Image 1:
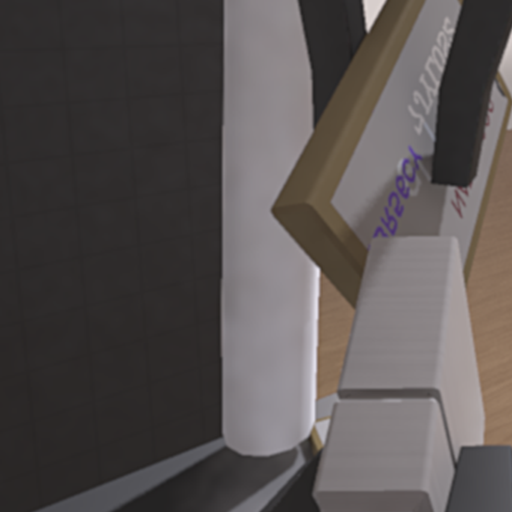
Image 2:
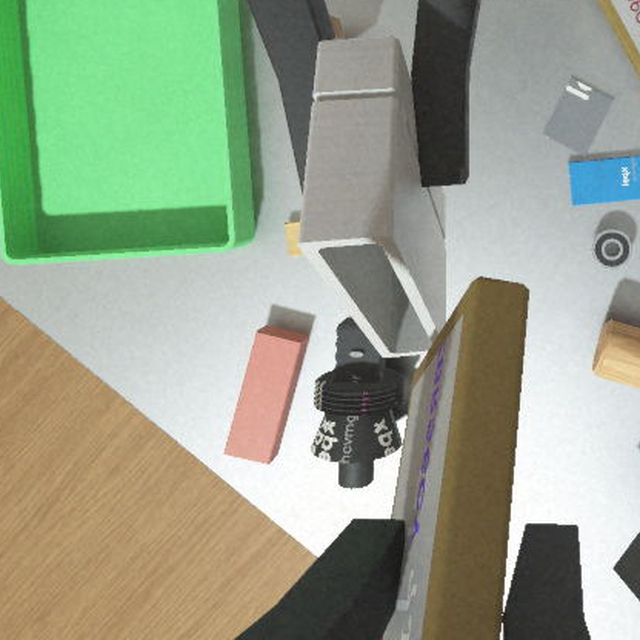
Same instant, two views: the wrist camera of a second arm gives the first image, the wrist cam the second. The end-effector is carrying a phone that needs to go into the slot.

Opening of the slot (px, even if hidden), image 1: [436, 341]
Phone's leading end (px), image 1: [365, 303]
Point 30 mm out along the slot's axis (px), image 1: [450, 225]
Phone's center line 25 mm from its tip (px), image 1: [400, 210]
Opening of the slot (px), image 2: [386, 308]
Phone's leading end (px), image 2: [463, 333]
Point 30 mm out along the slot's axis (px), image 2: [381, 470]
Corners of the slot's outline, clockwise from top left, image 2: [315, 248], [380, 243], [435, 350], [391, 354]
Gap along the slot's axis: 7.4 mm
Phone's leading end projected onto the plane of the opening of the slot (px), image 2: [462, 297]
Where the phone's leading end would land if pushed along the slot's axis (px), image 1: [358, 335]
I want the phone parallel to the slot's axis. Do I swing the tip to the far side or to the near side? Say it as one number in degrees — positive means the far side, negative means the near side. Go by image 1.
-3
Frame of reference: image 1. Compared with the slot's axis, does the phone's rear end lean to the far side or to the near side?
Near side
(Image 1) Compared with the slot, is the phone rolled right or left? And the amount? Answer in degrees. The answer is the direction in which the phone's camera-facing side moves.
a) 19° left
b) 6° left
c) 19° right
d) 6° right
a
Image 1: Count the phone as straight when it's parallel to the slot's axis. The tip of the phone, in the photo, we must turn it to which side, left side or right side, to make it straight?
right
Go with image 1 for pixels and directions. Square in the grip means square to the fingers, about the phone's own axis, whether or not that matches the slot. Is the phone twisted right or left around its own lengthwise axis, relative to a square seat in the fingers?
Left
